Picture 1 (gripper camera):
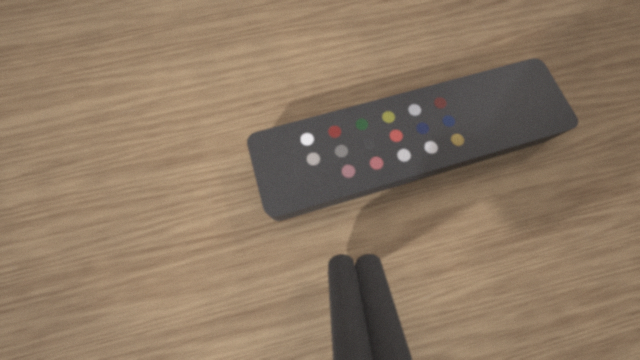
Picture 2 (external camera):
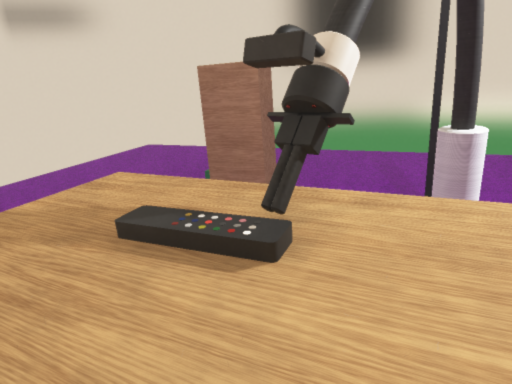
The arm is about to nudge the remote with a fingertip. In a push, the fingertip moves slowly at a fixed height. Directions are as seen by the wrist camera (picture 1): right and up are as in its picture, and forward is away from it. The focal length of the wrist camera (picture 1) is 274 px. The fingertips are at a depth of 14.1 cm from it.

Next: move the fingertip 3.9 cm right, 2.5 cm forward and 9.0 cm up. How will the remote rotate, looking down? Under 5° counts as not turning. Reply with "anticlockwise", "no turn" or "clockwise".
clockwise

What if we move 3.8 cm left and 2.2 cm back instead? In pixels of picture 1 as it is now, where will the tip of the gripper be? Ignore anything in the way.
[273, 282]
